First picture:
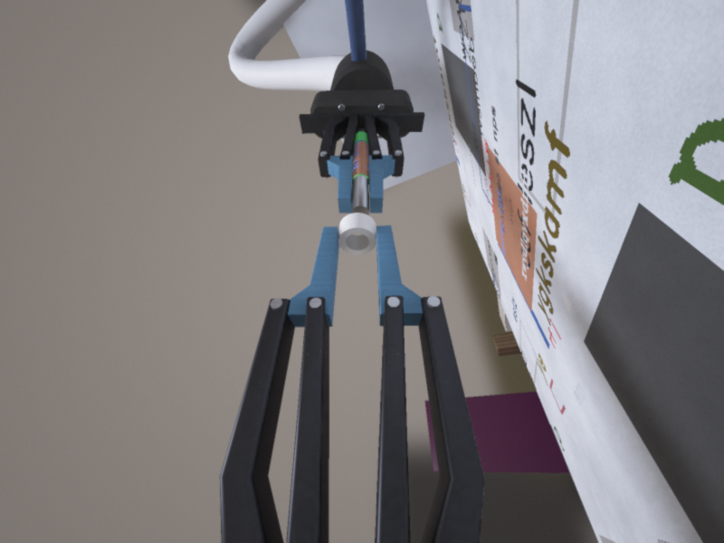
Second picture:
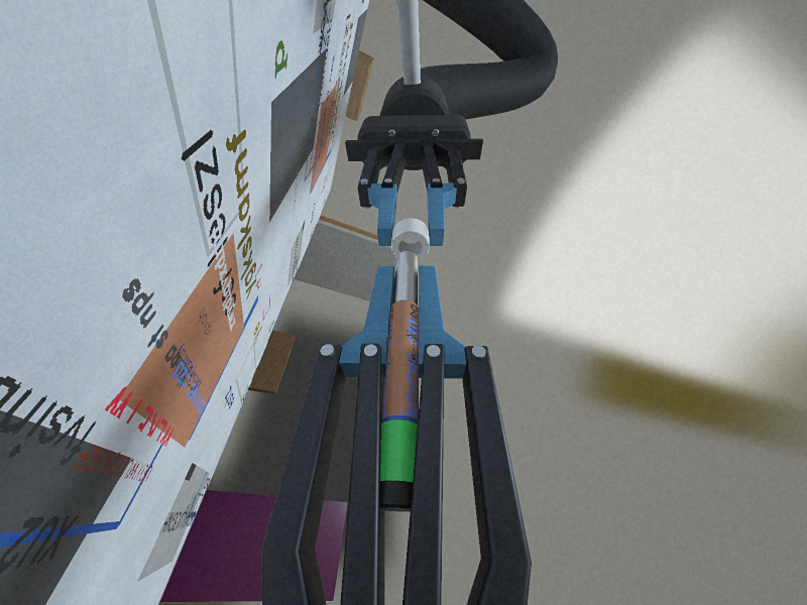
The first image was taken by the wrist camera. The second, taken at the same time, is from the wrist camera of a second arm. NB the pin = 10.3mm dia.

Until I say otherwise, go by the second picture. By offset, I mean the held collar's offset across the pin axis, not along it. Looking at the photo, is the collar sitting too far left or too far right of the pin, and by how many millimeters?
Too far right, 1 mm
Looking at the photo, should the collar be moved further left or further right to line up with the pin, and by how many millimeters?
Further left, 1 mm
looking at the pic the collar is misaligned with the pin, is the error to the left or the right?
to the right
